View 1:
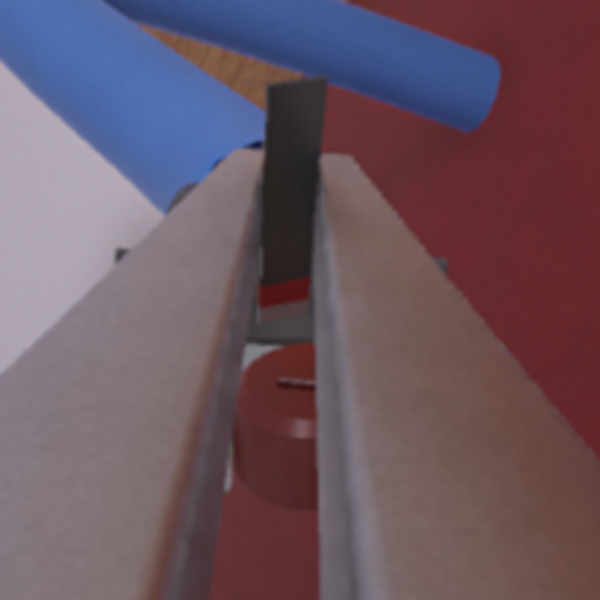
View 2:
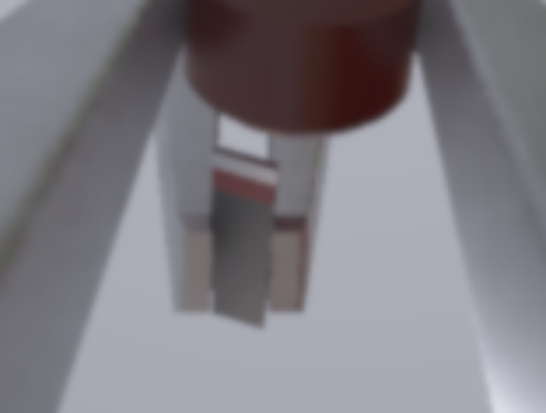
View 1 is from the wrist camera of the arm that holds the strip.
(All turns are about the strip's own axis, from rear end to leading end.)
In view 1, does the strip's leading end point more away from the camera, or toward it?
Away
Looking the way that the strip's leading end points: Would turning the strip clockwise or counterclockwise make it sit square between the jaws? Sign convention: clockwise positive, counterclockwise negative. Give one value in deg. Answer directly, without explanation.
16.6
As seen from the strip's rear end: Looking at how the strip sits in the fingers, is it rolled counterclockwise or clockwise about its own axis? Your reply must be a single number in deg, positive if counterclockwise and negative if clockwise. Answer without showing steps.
16.6
